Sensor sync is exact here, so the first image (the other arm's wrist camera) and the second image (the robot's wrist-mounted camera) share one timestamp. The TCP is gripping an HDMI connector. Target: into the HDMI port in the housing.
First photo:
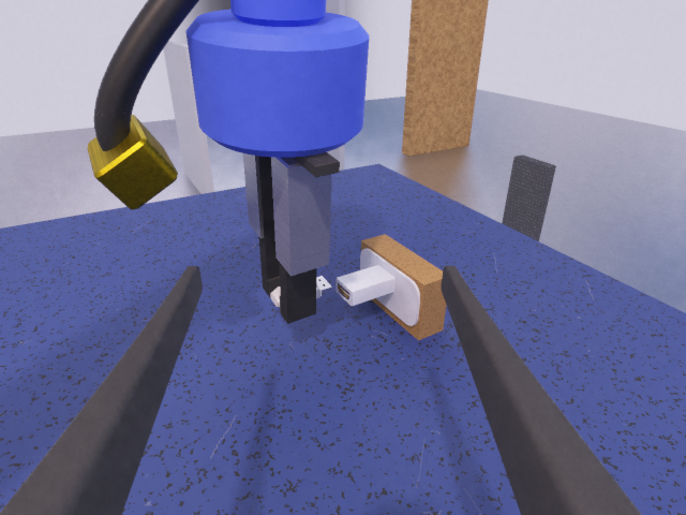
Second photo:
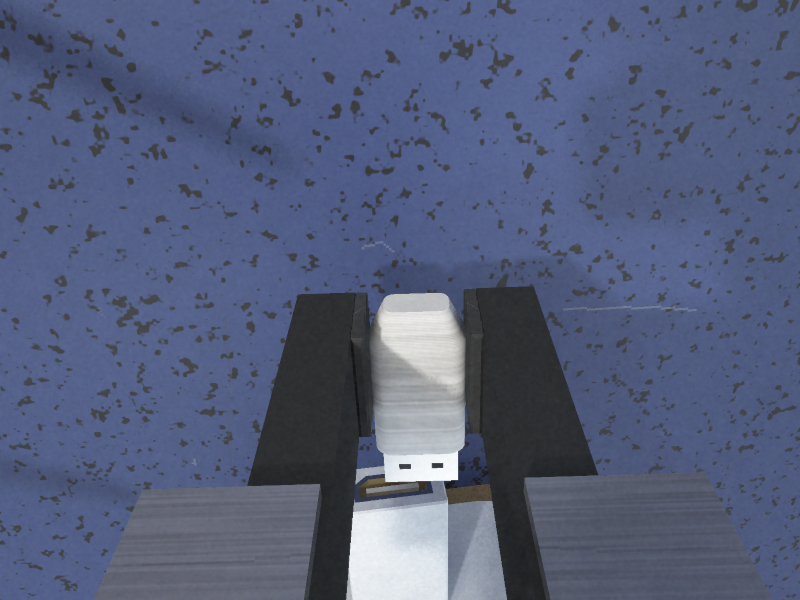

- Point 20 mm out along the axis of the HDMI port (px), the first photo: (318, 300)
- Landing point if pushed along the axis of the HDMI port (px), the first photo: (339, 279)
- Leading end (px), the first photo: (327, 283)
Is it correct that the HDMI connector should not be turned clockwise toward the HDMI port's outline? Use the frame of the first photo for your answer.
Yes
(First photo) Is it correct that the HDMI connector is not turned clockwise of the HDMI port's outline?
No
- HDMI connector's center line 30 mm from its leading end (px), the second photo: (417, 349)
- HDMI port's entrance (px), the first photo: (343, 291)
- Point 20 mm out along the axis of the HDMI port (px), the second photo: (387, 413)
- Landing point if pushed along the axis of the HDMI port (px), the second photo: (422, 508)
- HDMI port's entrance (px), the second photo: (392, 485)
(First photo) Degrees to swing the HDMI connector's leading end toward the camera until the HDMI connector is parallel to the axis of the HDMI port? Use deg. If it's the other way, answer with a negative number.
0
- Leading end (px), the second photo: (421, 473)
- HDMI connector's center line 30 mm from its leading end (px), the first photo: (287, 295)
